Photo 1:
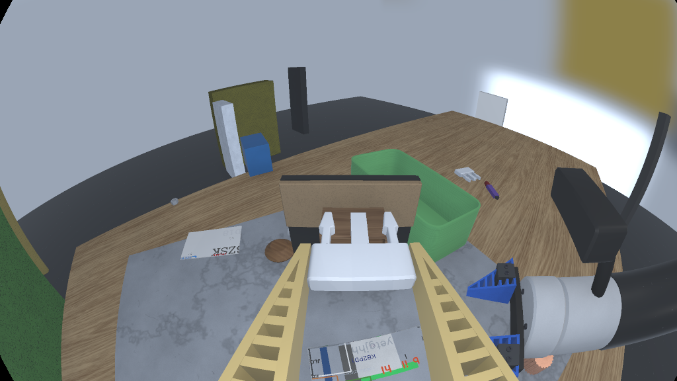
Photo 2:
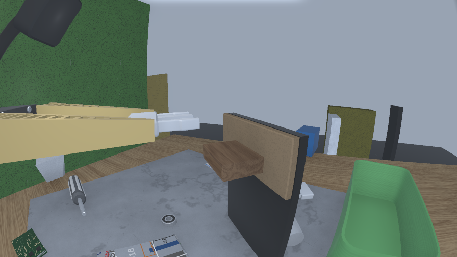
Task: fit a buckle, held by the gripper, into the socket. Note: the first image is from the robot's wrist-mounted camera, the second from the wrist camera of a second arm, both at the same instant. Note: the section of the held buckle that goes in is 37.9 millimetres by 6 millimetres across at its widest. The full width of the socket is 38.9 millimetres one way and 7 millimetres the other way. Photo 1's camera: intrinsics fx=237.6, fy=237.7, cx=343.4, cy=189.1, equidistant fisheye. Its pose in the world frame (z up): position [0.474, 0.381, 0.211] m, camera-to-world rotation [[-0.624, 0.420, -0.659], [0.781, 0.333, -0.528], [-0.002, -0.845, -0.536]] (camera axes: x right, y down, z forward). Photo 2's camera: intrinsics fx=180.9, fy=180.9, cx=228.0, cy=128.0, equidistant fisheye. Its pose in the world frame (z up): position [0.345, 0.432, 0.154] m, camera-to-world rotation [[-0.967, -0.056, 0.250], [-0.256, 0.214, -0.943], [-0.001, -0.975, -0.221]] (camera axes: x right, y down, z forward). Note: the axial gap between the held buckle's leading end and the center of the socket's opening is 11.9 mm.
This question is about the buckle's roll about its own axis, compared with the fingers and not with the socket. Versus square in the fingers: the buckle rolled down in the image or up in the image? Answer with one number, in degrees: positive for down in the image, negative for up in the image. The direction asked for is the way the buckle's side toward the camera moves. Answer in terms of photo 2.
0
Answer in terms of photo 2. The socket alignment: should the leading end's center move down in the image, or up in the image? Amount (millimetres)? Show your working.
Leading end at [193, 118], socket at [211, 160]
Gap along the axis ≈ 11.9 mm
Pushed straight in, it lands at [210, 117]
Its miss has a component of 43.1 px up in the image
Scale that way ≈ 1.46 px/mm
Offset = 43.1 / 1.46 = 29.5 mm
Final answer: 29.5 mm down
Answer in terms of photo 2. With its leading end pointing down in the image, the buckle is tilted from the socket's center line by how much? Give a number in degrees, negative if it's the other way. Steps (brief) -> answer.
Leading end at [193, 118]
20 mm back along its center line: [162, 121]
If it were straight, that would be at [162, 121]
The difference has a component of 0.0 px down in the image
At about 1.6 px/mm, that's 0.0 / 1.6 = 0.0 mm
Its tail end leans asin(0.0 / 20) = 0° that way
Final answer: 0
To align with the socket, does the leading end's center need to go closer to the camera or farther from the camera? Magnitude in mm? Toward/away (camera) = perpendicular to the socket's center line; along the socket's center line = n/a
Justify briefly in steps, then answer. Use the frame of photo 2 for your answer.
Photo 2: leading end at [193, 118], socket at [211, 160]
Photo 1: leading end at [358, 216], socket at [354, 242]
Let g be the gap along the axis, d the offset away from photo 2's camera, and s the offset downward in photo 2
s ≈ -29.5 mm
In photo 2 it looks 7.7 mm out along the axis: 0.96 g + 0.28 d + 0.03 s = 7.7
In photo 1 it looks 2.4 mm across the axis (right is positive): -0.97 d + 0.24 s = 2.4
Solving: g = 11.8 mm, d = -9.8 mm
Final answer: 9.8 mm farther
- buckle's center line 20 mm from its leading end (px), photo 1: [359, 244]
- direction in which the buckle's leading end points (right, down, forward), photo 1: [0.01, -0.54, 0.84]
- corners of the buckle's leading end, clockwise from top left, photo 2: [187, 111], [199, 118], [199, 128], [188, 119]
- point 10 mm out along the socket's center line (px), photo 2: [197, 162]
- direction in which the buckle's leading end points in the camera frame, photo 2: [0.92, -0.09, 0.39]
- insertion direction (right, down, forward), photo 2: [0.92, -0.09, 0.39]
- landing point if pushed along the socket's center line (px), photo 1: [357, 203]
